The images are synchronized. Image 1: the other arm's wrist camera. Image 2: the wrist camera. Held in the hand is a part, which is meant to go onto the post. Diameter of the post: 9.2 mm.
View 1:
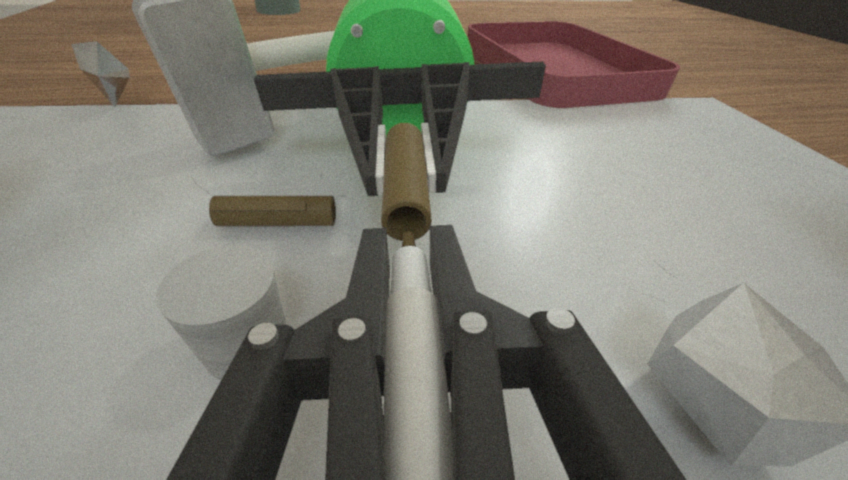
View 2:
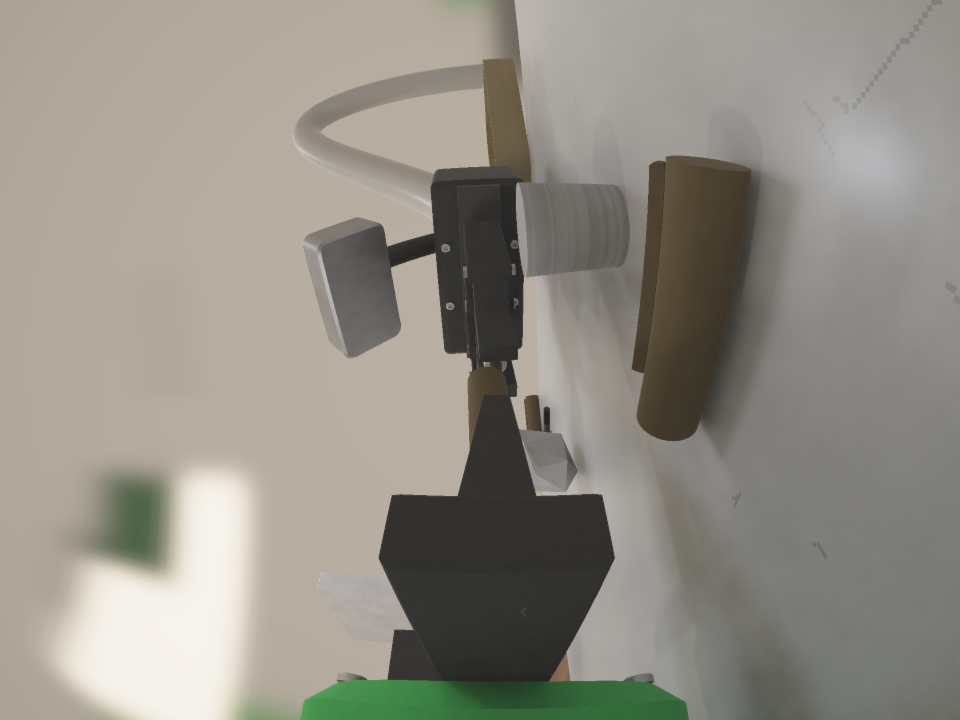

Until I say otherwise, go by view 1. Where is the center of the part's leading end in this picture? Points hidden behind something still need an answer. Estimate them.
(406, 222)
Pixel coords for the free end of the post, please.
(408, 235)
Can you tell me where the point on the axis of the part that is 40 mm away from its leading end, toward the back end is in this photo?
(404, 152)
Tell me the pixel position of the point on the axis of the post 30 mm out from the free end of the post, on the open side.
(405, 180)
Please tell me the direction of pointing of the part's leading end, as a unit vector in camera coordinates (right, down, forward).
[0.03, 0.65, -0.76]
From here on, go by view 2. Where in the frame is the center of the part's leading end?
(486, 381)
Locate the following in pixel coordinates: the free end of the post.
(498, 380)
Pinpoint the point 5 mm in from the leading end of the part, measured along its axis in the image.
(487, 390)
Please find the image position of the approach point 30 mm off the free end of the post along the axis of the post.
(508, 443)
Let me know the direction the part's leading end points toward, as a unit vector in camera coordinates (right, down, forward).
[-0.04, -0.57, 0.82]
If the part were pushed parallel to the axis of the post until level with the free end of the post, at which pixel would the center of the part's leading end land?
(486, 381)
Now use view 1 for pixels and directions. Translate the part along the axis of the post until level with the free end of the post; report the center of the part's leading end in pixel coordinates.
(406, 223)
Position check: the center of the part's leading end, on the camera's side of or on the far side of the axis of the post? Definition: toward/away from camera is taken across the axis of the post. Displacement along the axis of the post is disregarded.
Camera's side
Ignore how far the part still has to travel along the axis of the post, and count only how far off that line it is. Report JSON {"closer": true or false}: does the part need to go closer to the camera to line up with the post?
{"closer": false}
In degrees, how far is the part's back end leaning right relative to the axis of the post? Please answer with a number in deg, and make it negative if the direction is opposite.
1
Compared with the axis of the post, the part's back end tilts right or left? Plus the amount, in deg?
Right, 1 degree
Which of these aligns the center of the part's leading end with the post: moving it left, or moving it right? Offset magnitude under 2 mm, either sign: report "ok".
ok
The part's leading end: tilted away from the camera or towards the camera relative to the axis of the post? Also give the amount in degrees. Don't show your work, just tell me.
Away, 1 degree
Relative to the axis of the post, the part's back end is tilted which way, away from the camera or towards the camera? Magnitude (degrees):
Towards, 1 degree
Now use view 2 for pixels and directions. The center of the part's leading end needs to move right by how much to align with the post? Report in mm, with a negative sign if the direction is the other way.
4
